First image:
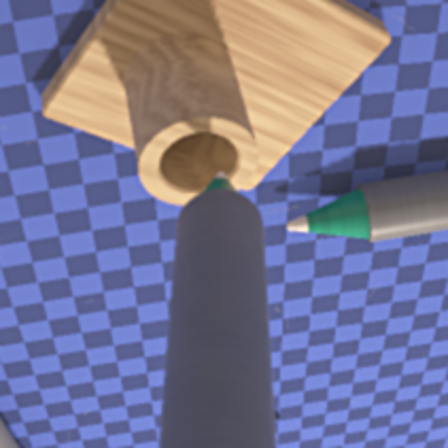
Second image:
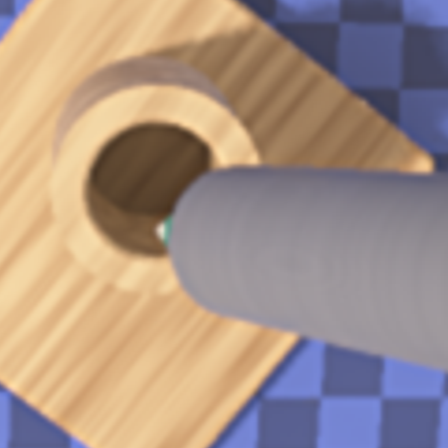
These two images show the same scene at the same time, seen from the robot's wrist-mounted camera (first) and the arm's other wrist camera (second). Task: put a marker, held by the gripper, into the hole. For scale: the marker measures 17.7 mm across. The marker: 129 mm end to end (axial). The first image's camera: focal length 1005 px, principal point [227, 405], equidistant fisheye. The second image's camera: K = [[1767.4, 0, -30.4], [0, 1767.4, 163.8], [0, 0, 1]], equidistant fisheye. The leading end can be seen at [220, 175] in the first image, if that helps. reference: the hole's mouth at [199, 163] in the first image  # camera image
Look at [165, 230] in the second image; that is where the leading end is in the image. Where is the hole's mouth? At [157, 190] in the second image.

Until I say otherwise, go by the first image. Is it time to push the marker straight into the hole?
Not yet. Tilt the marker's rear end 7° right and 19° farther from the camera, pivoting on its leading end. Move the marker 4.1 mm left. Then guide it straight in.
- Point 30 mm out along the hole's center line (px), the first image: [222, 262]
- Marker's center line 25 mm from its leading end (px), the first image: [220, 231]
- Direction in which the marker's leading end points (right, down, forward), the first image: [0.00, -0.64, 0.77]
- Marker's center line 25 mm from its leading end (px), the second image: [246, 242]
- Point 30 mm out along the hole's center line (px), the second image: [170, 243]
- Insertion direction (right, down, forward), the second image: [0.05, -0.18, 0.98]
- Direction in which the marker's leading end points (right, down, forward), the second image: [-0.26, -0.02, 0.97]
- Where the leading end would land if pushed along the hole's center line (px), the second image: [163, 220]
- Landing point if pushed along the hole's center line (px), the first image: [216, 158]
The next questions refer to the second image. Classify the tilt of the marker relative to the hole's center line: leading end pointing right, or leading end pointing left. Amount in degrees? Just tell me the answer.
18° left
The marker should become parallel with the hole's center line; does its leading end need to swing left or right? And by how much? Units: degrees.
18° right
